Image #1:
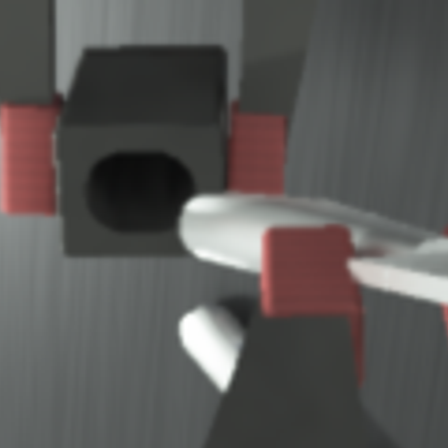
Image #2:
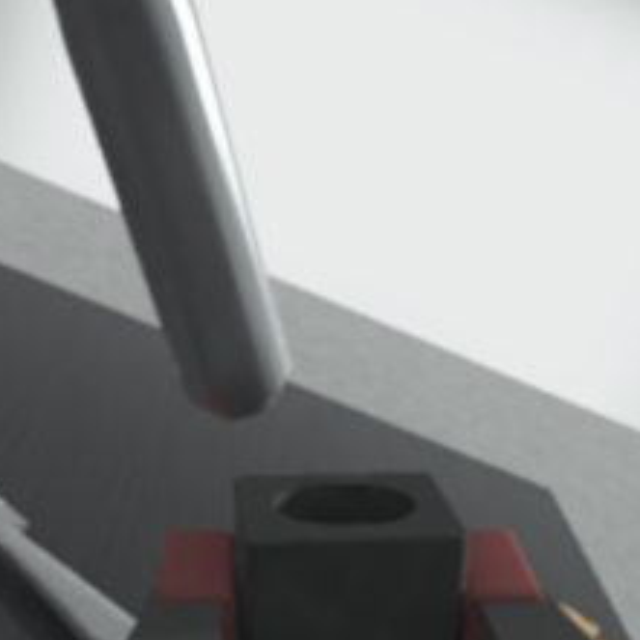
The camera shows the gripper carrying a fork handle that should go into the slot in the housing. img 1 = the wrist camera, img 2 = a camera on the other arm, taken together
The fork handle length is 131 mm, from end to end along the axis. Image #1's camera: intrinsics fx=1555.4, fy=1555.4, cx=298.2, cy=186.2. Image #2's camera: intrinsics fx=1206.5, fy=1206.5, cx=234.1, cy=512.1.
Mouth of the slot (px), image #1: [140, 192]
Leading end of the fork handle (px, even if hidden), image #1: [217, 224]
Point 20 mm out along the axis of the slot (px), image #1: [131, 243]
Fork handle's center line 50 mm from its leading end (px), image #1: [311, 240]
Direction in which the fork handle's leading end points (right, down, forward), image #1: [-0.28, -0.02, 0.96]
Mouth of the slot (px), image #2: [344, 503]
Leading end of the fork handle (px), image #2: [244, 403]
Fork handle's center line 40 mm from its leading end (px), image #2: [149, 93]
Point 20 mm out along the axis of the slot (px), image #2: [350, 347]
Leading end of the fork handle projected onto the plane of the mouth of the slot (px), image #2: [244, 505]
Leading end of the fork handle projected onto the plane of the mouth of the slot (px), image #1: [219, 191]
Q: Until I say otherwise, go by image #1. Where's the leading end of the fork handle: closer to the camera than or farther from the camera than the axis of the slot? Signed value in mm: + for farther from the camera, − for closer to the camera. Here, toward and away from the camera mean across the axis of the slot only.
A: -1.8
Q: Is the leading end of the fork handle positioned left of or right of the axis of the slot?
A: Right
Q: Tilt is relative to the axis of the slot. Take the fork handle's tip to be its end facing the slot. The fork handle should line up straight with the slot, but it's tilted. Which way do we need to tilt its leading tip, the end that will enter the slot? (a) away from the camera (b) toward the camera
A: b
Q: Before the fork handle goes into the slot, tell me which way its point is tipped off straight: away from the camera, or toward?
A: Away
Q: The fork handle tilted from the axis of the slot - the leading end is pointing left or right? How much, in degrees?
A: Left, 12°
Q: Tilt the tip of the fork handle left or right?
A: Right
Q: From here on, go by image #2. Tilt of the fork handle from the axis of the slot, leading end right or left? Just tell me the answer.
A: Right
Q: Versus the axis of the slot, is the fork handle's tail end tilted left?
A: Yes
